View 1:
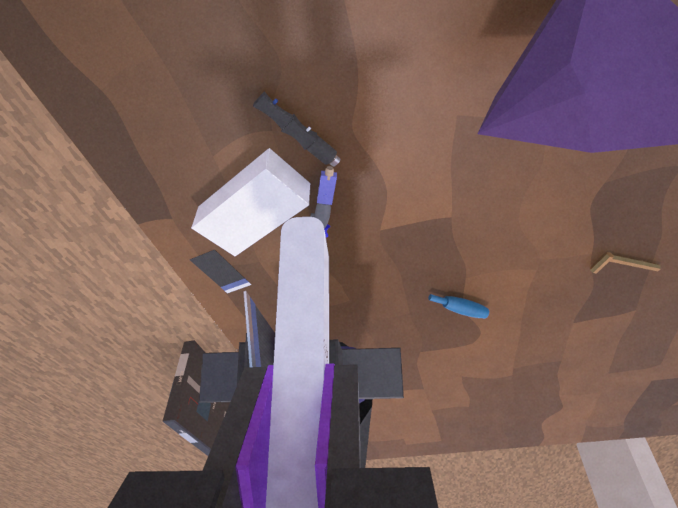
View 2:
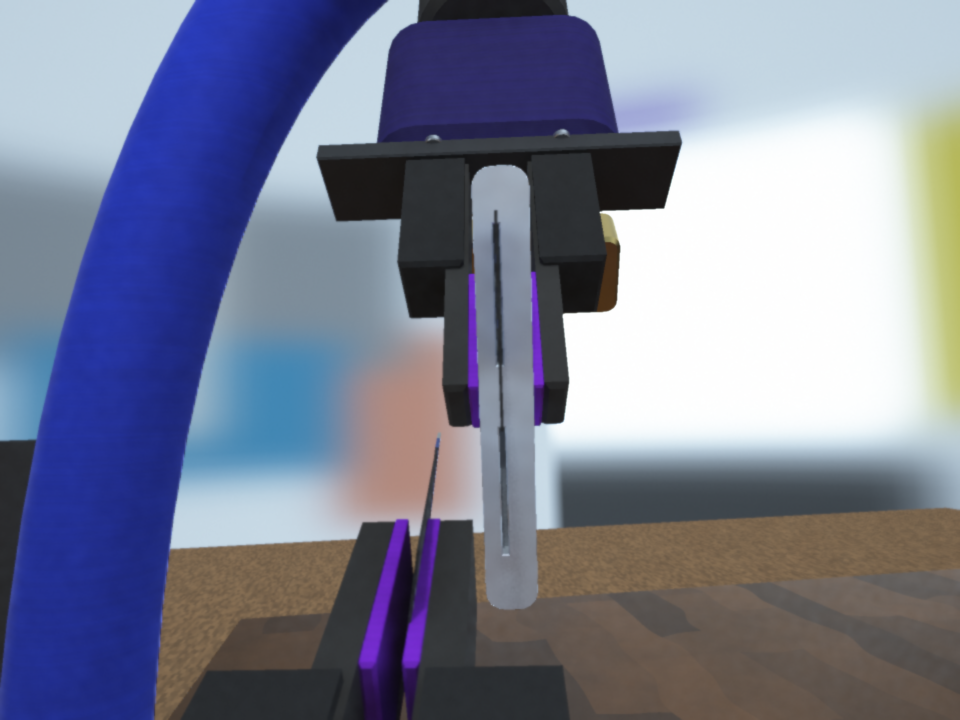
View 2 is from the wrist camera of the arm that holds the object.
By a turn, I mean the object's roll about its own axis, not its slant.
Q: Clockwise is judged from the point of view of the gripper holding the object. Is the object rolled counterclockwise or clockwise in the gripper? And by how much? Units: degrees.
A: 9° clockwise
